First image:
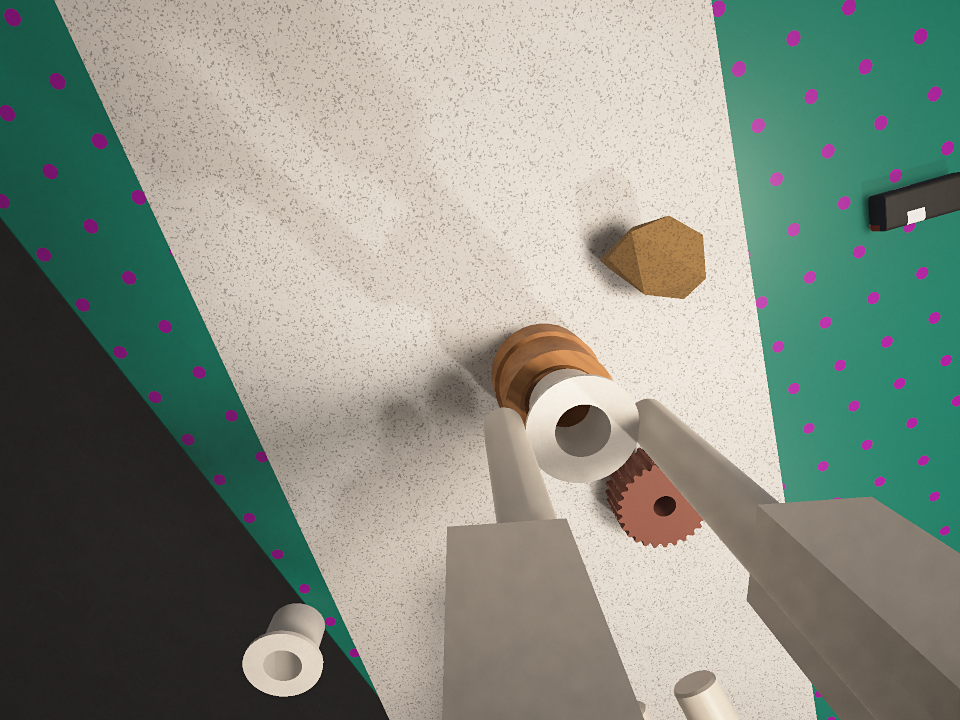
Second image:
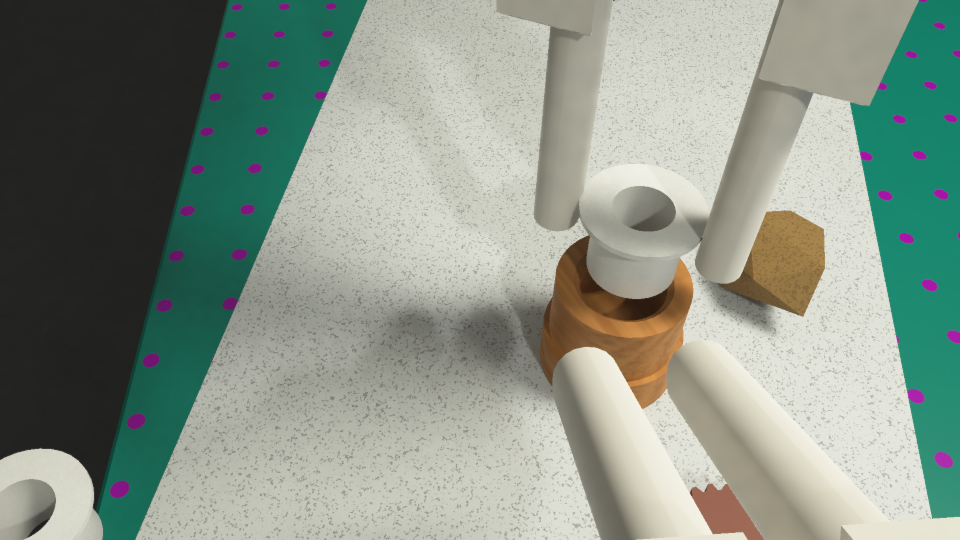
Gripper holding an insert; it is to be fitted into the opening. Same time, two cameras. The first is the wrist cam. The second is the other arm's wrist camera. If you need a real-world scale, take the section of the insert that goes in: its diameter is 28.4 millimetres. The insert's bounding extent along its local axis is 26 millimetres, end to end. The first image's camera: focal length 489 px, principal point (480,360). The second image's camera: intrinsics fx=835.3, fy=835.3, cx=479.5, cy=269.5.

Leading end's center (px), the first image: (566,404)
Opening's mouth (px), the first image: (561,404)
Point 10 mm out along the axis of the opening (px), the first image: (566,413)
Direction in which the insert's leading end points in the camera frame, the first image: [-0.05, -0.26, 0.96]
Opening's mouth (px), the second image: (624,281)
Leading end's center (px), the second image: (630,263)
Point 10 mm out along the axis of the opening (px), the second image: (628,261)
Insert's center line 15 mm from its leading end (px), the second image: (638,232)
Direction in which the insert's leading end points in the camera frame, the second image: [-0.01, 0.64, 0.77]
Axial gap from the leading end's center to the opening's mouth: 6 mm
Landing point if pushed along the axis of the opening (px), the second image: (627,276)
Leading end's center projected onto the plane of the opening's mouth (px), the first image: (562,398)
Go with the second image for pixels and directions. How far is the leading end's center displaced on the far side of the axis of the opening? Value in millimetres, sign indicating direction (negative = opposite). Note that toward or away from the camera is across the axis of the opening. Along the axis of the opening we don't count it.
2
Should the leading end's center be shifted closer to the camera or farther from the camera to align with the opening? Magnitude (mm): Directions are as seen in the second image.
2 mm closer
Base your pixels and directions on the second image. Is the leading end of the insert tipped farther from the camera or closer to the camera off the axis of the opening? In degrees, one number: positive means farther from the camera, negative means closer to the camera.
-0.1
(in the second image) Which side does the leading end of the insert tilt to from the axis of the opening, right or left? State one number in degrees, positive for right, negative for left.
0.2
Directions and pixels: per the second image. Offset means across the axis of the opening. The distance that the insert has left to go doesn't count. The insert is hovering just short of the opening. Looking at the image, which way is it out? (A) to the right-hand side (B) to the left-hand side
A
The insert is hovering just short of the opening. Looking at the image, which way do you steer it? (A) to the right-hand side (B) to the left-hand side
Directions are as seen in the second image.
B
